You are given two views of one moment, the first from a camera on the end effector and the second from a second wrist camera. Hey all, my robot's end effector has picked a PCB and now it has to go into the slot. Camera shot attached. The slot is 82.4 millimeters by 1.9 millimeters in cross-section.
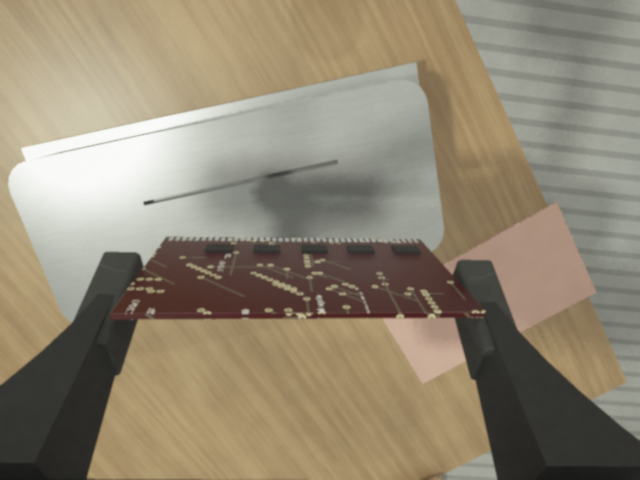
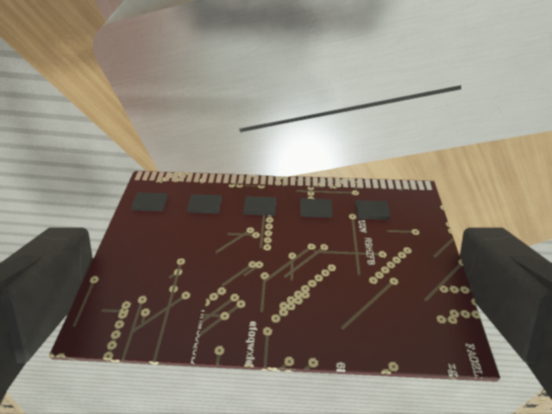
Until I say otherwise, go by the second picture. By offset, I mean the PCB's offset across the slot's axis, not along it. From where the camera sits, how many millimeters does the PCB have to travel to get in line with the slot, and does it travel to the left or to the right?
21.3 mm, to the right
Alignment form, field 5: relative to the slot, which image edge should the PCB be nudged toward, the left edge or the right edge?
Right edge
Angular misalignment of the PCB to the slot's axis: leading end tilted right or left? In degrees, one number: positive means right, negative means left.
1
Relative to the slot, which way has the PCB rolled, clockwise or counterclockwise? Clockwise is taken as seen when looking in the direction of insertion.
Clockwise
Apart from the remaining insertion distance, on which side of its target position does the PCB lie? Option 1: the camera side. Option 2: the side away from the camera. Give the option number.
1
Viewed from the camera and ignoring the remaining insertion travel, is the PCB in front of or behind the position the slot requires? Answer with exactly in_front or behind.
in_front
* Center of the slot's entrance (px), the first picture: (240, 182)
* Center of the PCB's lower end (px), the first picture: (295, 240)
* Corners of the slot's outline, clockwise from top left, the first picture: (146, 200), (333, 160), (334, 164), (147, 205)
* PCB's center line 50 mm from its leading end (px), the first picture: (303, 308)
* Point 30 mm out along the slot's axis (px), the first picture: (231, 199)
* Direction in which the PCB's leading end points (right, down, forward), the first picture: [-0.08, -0.31, 0.95]
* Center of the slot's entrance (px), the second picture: (344, 109)
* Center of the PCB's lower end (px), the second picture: (282, 177)
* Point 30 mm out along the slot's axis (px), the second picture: (353, 159)
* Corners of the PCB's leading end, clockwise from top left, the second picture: (140, 170), (427, 179), (425, 184), (141, 174)
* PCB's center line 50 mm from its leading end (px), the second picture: (271, 349)
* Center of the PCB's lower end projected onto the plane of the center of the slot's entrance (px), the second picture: (284, 89)
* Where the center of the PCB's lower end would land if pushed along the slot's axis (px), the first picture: (294, 203)
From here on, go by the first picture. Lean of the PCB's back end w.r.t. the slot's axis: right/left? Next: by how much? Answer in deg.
Right, 1°
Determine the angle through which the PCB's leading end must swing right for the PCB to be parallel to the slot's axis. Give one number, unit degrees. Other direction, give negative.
1
